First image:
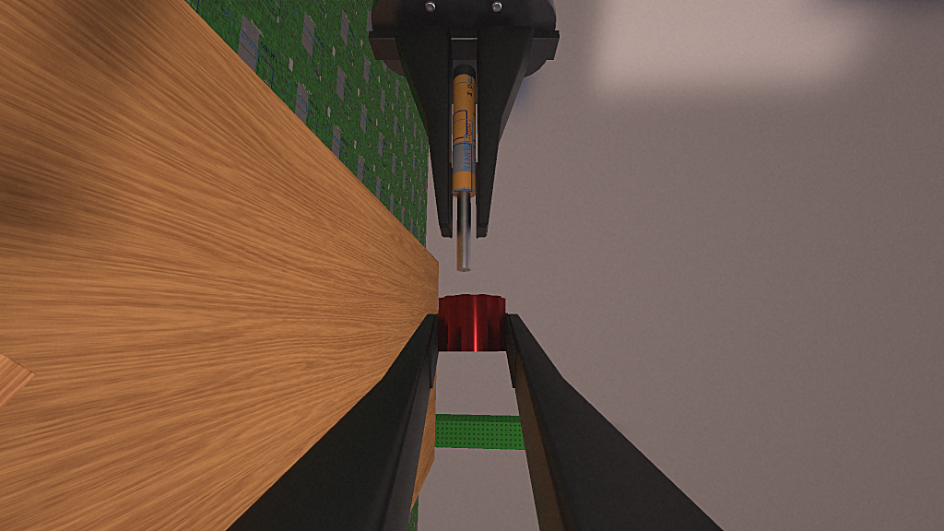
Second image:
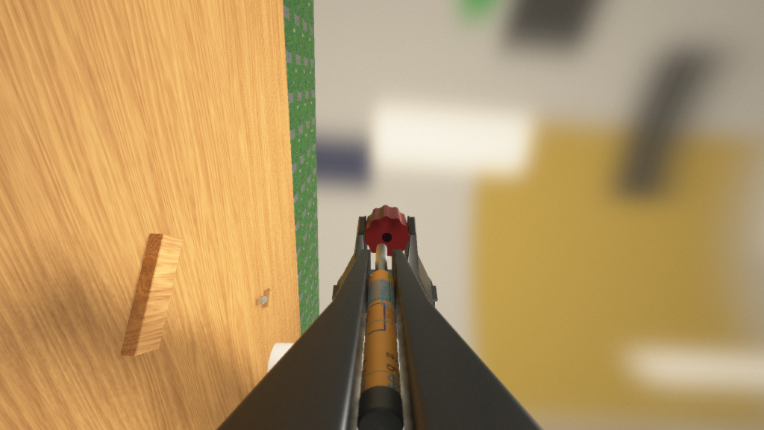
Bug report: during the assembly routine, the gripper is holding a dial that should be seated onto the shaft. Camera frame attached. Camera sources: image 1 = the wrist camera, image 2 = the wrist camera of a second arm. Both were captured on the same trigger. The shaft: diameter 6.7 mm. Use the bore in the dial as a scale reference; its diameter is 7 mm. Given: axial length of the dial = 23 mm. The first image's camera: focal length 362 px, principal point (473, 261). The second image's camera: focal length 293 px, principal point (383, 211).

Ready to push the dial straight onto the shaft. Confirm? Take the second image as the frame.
No. Tilt the dial's tail end 2 deg away from the viewer, pivoting on its leading end. Move the dial 3.7 mm to the left and 1.7 mm away from the viewer. Then guide it straight on.
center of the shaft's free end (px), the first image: (463, 269)
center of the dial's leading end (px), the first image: (471, 299)
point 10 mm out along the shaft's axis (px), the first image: (463, 291)
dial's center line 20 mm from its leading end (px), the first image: (472, 343)
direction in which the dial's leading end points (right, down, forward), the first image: [-0.01, -0.97, 0.24]
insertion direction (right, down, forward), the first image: [-0.01, -0.96, 0.28]
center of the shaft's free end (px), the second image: (381, 248)
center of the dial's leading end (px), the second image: (386, 237)
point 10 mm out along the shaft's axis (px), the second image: (381, 241)
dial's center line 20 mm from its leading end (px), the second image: (386, 226)
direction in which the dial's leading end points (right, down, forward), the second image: [0.00, 0.34, -0.94]
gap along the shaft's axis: 13.4 mm
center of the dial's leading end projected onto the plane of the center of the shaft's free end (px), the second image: (387, 245)
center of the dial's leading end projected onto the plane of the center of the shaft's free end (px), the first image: (471, 270)
